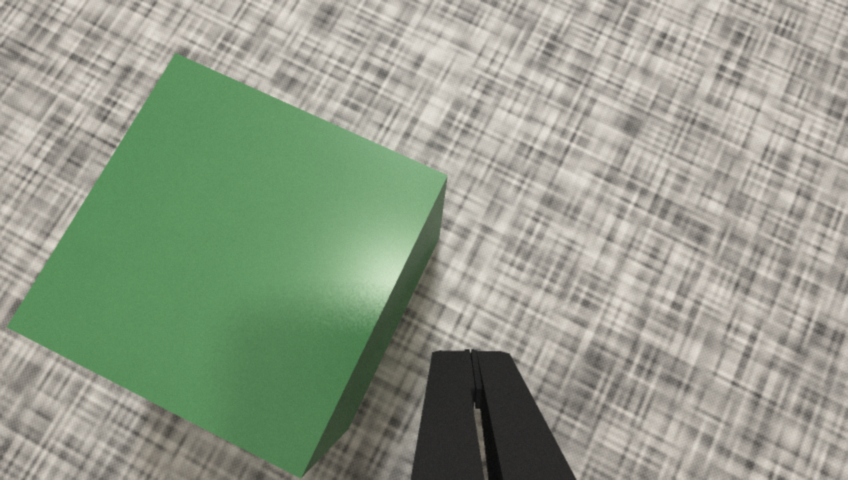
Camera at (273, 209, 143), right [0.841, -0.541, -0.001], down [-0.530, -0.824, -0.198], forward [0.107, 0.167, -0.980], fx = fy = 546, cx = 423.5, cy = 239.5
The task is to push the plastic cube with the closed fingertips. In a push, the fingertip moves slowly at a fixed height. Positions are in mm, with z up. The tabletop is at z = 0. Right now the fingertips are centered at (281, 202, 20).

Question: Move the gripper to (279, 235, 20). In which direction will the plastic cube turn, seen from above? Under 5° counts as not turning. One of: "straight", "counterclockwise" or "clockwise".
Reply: counterclockwise

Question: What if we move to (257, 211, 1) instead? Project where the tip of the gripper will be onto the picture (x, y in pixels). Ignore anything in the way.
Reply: (365, 378)
